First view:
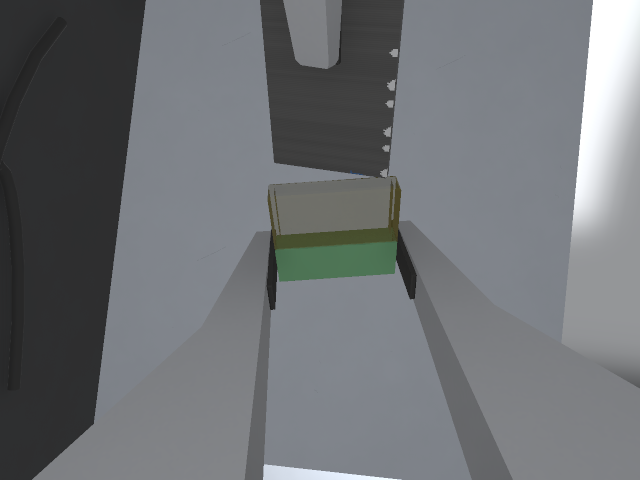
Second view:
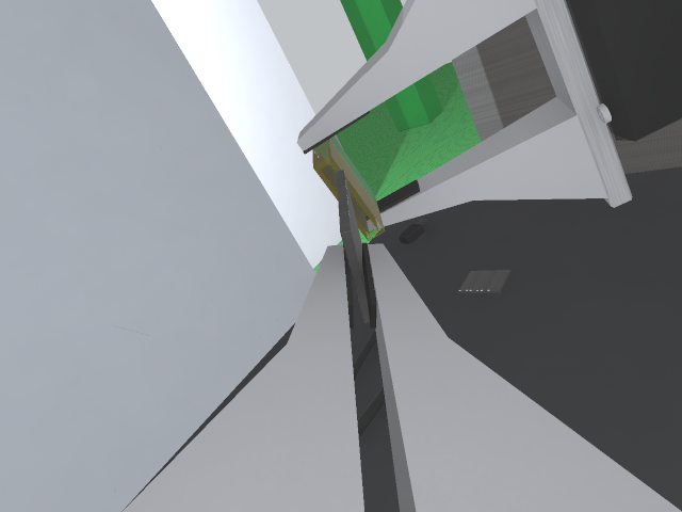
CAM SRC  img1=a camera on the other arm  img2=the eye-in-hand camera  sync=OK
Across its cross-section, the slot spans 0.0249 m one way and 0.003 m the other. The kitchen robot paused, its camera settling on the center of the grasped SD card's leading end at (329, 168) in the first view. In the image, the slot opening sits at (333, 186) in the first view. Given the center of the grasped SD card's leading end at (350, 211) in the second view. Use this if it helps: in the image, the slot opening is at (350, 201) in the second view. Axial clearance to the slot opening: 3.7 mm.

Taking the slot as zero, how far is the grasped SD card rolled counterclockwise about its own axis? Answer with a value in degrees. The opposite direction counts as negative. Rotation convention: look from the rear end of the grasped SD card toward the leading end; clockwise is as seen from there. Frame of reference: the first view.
-20

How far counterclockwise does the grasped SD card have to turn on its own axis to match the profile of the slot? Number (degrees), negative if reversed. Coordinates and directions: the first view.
20

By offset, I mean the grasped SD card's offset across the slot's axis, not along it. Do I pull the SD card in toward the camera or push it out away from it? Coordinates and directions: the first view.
Pull it in toward the camera, 0.9 mm.

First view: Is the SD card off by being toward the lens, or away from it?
Away from the lens, 0.9 mm.

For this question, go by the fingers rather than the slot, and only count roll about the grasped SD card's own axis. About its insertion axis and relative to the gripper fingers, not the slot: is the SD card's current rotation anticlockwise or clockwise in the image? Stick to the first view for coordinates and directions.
anticlockwise

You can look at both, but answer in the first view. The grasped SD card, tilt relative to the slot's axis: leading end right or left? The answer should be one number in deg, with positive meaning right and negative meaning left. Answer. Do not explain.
-2

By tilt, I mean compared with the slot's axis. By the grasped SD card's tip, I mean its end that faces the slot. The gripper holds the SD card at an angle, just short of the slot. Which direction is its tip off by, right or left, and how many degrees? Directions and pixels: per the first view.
Left, 2 degrees
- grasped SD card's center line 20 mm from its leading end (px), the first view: (329, 68)
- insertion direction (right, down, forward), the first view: [0.05, 0.78, 0.62]
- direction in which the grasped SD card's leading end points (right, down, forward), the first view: [0.01, 0.79, 0.61]
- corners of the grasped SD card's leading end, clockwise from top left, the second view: (336, 171), (344, 169), (363, 247), (355, 249)
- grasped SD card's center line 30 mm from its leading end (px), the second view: (357, 275)
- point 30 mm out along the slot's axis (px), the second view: (361, 264)
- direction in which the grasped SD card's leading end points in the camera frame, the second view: [-0.03, -0.53, 0.84]
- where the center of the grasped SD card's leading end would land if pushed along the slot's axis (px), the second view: (349, 205)
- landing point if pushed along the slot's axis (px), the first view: (330, 184)

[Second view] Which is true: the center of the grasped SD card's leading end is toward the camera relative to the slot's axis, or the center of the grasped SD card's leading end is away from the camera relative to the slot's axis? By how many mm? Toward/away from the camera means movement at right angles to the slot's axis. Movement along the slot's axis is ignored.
away, 0.9 mm
